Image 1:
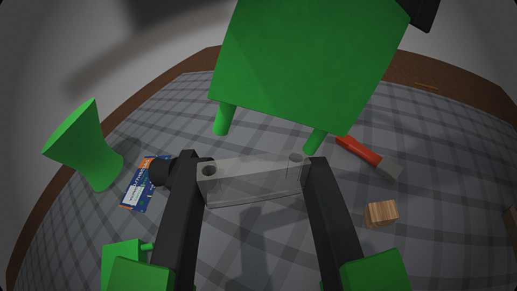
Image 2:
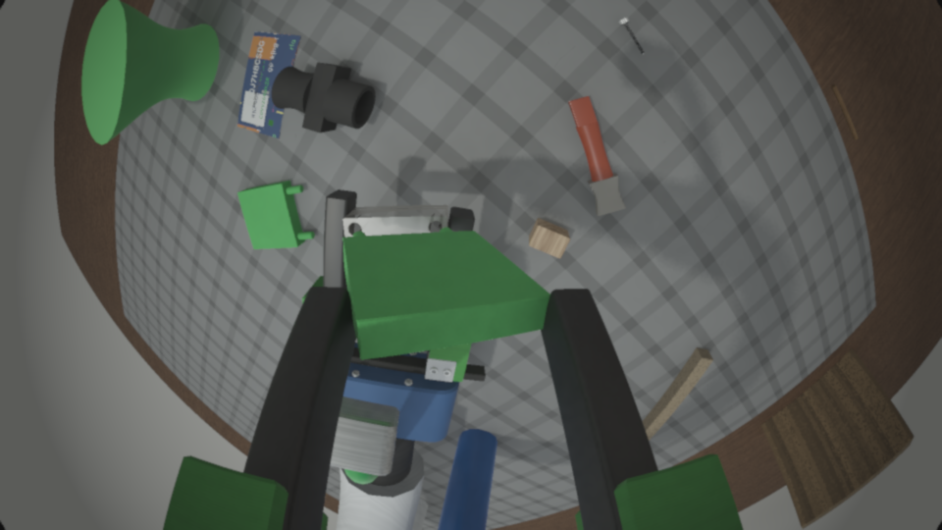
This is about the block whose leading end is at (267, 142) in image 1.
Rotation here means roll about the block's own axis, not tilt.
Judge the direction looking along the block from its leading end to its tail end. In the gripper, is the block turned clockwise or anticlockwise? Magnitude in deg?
Anticlockwise, 4°
